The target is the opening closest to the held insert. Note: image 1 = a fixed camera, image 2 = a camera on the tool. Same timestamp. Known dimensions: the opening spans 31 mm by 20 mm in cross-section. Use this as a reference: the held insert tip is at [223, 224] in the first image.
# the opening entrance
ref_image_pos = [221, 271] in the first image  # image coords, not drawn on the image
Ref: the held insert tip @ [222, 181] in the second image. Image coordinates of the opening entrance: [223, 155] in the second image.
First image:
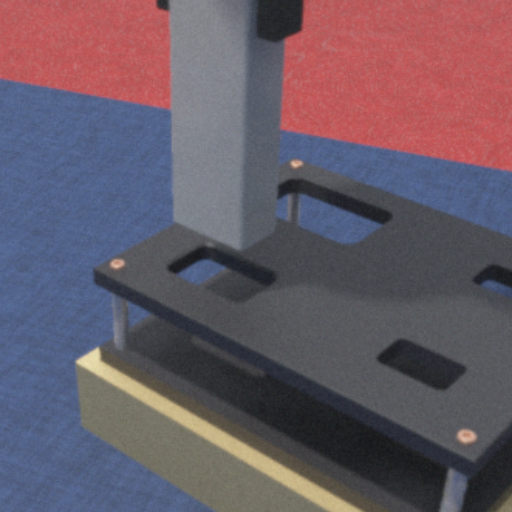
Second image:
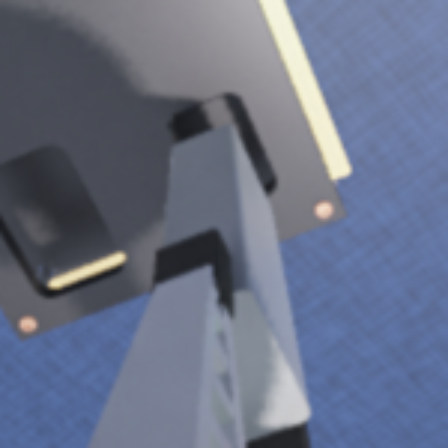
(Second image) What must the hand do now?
It's lined up and straight, so slide it straight in.
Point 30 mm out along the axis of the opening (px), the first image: [222, 182]
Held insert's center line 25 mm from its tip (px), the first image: [225, 147]
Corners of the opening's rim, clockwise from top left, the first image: [162, 266], [204, 241], [281, 275], [239, 303]
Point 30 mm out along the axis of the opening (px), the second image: [227, 206]
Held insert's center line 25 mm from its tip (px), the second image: [225, 231]
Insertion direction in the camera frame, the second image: [-0.03, -0.34, 0.94]
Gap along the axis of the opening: 15.9 mm
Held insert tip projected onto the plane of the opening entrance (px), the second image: [220, 156]
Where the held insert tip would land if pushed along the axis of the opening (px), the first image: [223, 270]
